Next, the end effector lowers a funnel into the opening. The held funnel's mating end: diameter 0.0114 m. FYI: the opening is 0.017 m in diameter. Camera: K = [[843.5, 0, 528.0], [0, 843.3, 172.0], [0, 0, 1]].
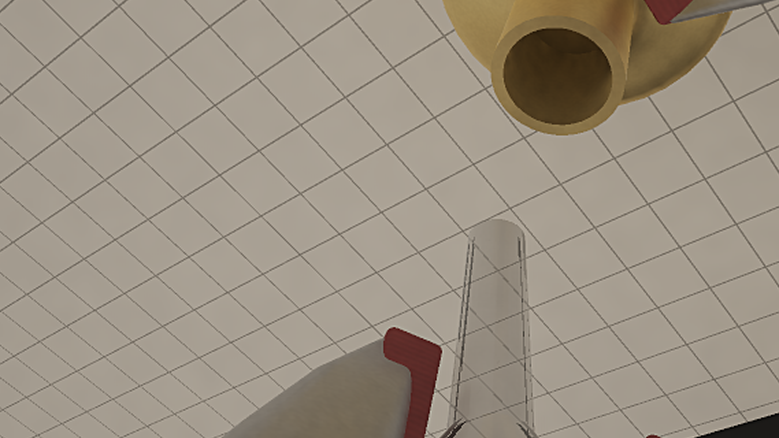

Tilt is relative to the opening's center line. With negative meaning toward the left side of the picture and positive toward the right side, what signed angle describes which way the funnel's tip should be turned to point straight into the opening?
+10°
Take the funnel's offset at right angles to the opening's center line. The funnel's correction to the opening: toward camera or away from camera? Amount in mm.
Toward camera, 24.1 mm.
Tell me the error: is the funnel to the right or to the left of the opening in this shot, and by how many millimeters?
To the left, 2.5 millimeters
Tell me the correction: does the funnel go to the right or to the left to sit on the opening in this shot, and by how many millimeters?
To the right, 2.5 millimeters
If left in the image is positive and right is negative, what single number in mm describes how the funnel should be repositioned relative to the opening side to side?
-2.5 mm
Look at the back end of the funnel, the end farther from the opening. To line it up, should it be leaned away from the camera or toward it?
Toward it
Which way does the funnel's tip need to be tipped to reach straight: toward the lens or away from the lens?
Away from the lens, by 4°.
